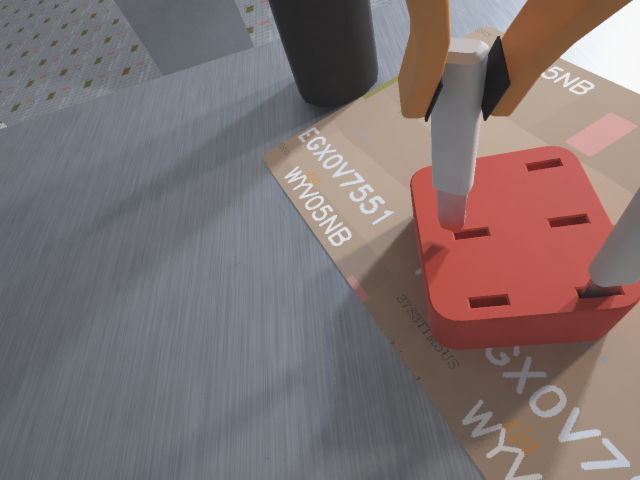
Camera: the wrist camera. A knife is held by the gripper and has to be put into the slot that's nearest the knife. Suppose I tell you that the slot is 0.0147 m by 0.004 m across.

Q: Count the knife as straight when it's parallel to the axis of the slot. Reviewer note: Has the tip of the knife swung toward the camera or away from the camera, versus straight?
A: The tip has swung 2° away from the camera.
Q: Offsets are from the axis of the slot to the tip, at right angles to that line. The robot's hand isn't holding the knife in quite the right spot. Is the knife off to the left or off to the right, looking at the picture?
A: It's off to the left.
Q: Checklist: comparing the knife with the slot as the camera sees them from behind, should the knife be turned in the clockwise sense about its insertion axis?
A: No
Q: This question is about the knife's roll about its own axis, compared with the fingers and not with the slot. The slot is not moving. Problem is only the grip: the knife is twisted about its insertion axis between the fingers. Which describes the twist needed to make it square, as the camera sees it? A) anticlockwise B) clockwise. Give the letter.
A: A
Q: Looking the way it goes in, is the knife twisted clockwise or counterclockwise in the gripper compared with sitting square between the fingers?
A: It's twisted clockwise in the gripper.
